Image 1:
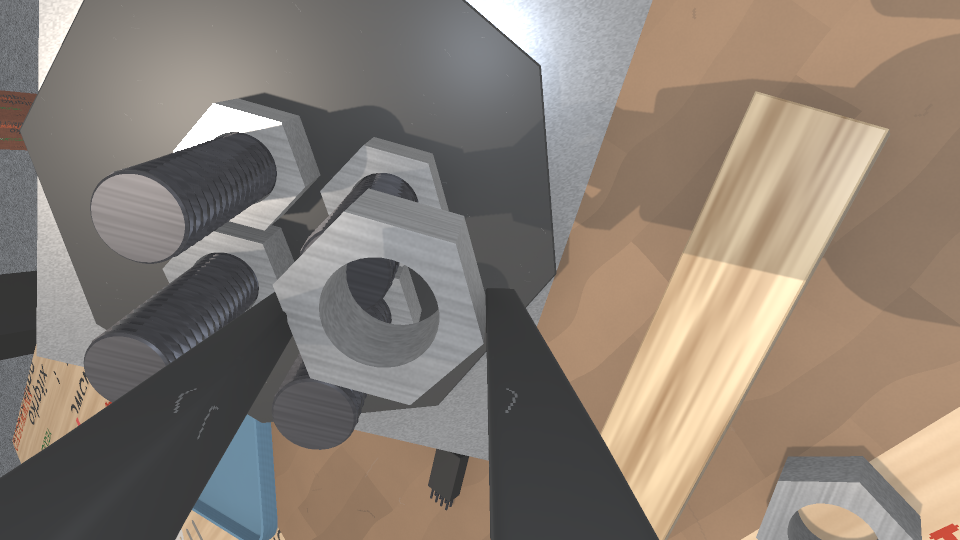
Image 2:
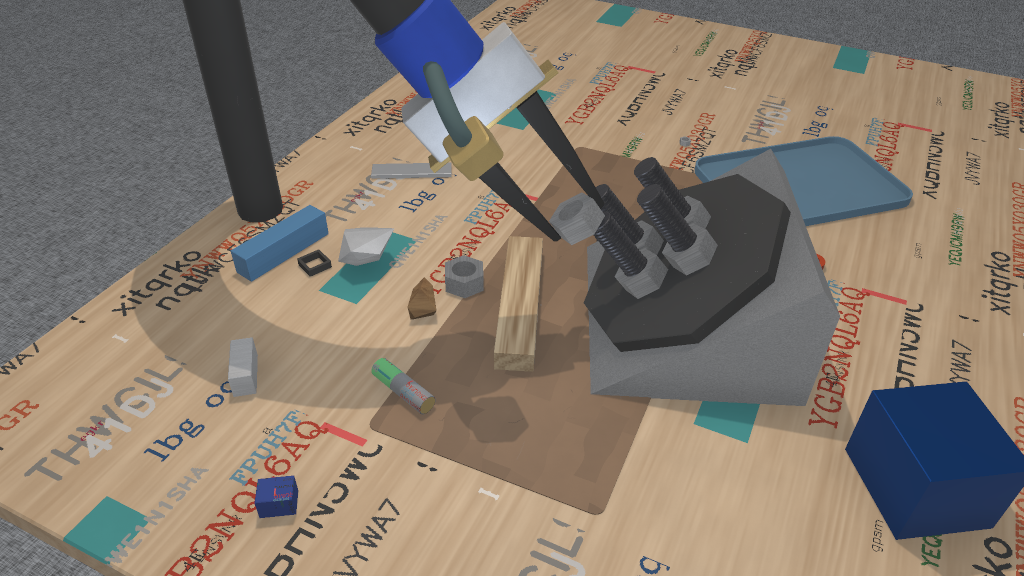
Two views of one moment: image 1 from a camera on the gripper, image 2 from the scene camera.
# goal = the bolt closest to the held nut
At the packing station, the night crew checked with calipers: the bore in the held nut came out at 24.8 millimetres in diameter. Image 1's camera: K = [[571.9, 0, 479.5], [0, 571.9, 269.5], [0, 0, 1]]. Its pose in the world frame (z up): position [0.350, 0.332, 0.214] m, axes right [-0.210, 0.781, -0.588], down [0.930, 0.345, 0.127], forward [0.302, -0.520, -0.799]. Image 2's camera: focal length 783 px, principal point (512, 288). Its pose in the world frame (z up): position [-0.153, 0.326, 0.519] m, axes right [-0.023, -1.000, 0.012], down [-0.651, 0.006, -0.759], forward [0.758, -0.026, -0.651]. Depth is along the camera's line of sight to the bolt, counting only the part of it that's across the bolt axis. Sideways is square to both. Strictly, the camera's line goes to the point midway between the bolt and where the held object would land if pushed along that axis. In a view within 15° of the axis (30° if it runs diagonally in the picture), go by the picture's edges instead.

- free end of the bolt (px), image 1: (344, 272)
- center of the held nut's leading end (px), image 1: (397, 277)
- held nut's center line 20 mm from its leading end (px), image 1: (379, 313)
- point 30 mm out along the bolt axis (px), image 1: (310, 327)
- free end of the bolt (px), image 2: (598, 220)
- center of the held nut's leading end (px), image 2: (582, 226)
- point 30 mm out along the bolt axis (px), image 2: (579, 197)
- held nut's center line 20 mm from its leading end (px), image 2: (570, 210)
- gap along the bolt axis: 4.8 mm
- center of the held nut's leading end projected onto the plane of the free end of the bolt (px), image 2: (585, 230)
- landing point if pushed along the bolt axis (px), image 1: (400, 270)
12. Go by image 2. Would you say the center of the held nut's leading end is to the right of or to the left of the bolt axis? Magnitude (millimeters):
left, 13.8 mm
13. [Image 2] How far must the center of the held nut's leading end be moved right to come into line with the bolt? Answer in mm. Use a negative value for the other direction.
13.8
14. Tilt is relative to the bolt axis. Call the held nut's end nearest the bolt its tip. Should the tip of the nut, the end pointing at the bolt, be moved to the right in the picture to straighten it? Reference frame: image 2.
Yes
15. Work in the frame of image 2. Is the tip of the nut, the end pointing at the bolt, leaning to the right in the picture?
No
